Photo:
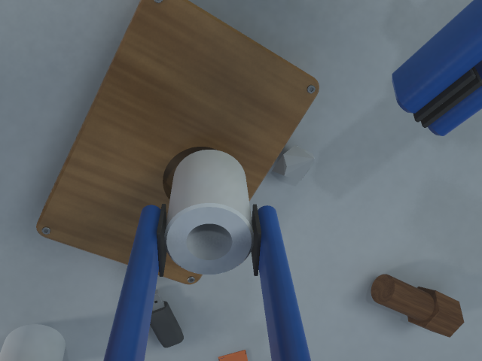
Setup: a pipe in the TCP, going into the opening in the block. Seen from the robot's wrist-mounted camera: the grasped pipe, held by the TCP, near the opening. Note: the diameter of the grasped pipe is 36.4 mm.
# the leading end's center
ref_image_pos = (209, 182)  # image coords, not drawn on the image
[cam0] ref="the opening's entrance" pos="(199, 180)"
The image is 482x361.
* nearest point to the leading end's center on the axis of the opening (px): (201, 188)

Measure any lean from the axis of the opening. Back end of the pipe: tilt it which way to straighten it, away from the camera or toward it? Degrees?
Toward the camera, 2°
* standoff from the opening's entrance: 9 mm
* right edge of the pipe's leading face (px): (245, 174)
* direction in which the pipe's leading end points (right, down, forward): [-0.05, -0.49, 0.87]

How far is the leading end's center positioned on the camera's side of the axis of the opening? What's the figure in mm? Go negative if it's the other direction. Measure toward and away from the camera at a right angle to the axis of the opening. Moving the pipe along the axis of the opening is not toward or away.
2

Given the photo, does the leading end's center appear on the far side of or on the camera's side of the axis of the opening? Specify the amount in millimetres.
camera's side, 2 mm
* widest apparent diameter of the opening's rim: 73 px
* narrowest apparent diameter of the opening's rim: 65 px
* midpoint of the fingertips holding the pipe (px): (209, 224)

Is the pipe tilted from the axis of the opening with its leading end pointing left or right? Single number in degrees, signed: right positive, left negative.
9

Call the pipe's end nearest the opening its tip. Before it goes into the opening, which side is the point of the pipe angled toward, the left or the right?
It's angled toward the right.
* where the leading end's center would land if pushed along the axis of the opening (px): (207, 174)
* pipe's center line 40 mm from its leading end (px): (209, 229)
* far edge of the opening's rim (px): (208, 210)
